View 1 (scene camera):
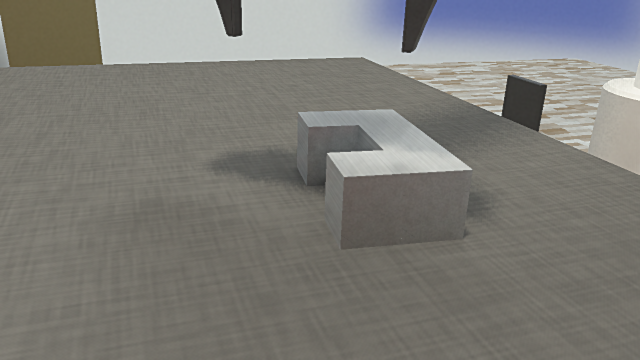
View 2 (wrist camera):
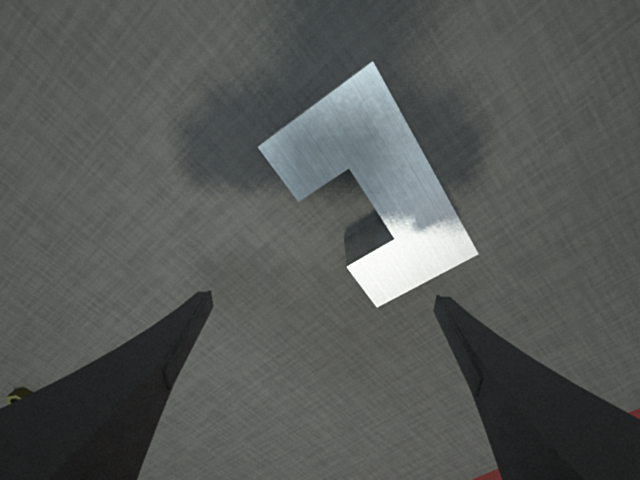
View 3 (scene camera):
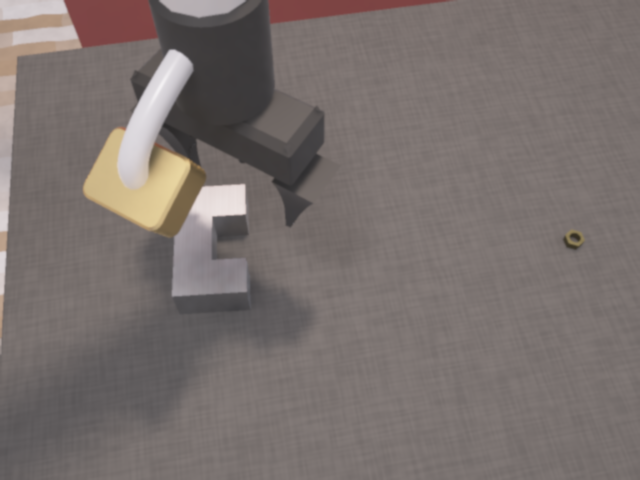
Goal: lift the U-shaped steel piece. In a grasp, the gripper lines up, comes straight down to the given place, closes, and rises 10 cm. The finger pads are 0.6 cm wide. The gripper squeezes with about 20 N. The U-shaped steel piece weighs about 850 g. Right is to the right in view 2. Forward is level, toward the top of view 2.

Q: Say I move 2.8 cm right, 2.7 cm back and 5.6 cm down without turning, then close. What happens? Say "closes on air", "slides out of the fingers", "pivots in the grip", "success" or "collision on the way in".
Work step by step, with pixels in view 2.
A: Open fingertips: (310, 279) and (451, 282)
Their height above the table: 1.5 cm
Way in: clear.
The fingers overlap it by 1.4 cm from their tips.
They meet a corner or a slope.
That's too steep for friction to hold.
Answer: slides out of the fingers

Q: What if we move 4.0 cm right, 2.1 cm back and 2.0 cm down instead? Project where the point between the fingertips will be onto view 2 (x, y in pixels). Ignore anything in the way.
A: (422, 315)

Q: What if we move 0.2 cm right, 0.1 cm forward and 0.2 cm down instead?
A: (330, 295)

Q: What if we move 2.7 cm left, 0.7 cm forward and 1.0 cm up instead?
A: (230, 300)

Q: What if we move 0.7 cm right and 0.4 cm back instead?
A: (344, 311)
